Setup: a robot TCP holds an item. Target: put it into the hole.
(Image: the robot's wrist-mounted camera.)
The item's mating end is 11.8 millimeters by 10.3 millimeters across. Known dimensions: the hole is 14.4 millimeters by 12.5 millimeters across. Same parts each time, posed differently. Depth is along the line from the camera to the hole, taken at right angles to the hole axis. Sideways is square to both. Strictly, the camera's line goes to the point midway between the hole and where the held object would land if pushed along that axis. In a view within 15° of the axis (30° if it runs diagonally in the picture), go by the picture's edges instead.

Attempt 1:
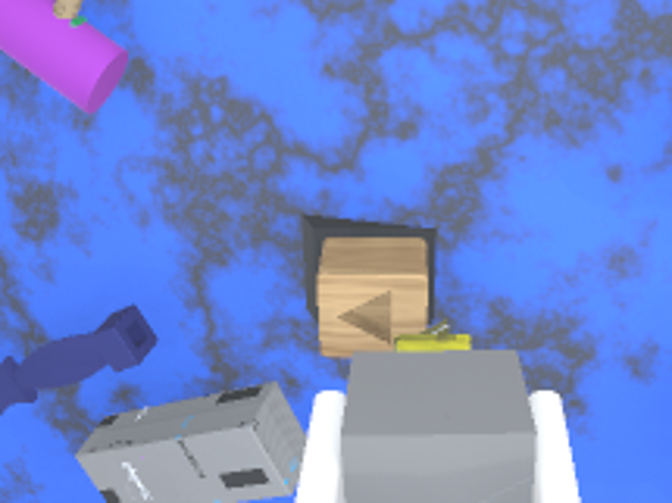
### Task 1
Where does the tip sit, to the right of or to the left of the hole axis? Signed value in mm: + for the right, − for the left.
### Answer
13.6
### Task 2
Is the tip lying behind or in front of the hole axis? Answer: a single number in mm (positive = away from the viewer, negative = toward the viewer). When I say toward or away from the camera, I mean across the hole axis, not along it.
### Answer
5.5
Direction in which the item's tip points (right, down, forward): [-0.02, -0.36, 0.93]
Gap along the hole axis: 1.0 mm

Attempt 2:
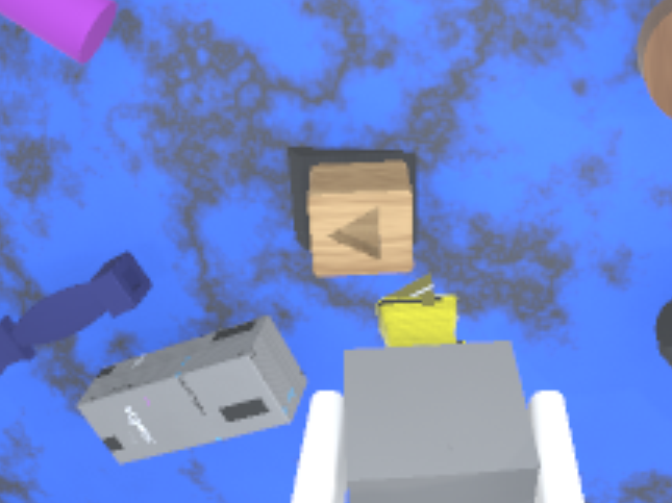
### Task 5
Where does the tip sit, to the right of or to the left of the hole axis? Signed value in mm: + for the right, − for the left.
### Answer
10.9
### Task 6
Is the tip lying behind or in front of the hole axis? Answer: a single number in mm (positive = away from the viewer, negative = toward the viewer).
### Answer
5.2
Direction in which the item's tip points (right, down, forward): [-0.10, -0.62, 0.78]
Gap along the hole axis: 20.9 mm

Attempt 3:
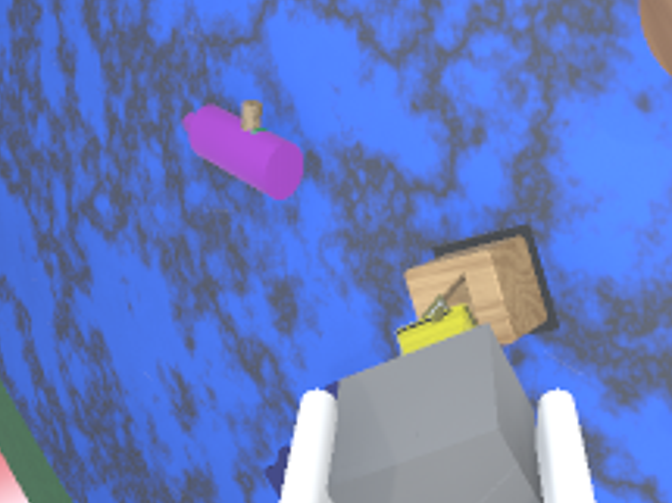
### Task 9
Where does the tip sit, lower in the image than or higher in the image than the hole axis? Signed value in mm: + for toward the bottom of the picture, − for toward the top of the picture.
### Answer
0.1
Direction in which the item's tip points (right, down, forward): [0.00, -0.49, 0.87]
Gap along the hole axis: 8.6 mm

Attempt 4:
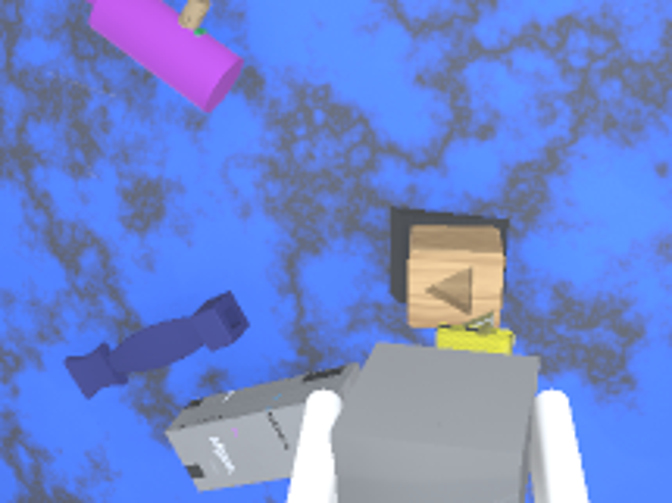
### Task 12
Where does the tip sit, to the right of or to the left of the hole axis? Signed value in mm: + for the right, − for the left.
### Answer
5.0
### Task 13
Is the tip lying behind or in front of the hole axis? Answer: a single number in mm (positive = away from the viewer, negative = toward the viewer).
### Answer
-4.2
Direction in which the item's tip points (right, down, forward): [0.19, -0.41, 0.89]
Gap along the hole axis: 30.2 mm

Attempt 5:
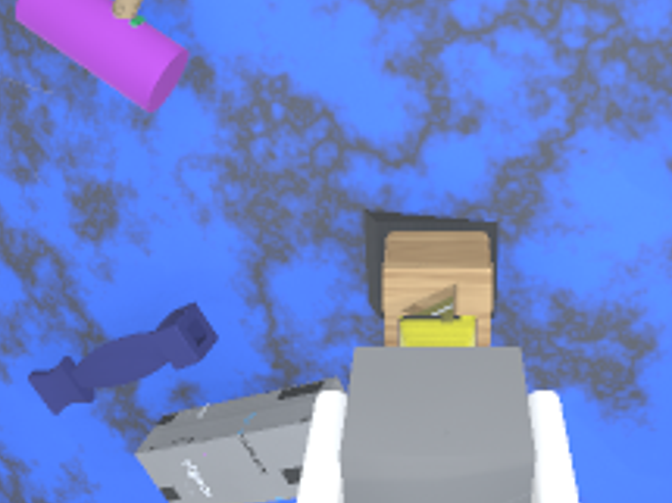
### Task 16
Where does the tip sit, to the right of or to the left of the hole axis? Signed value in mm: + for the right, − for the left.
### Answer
0.0
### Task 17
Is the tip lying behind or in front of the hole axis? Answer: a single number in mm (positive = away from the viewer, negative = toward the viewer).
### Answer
0.0
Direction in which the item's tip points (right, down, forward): [0.00, -0.49, 0.87]
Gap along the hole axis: 2.3 mm
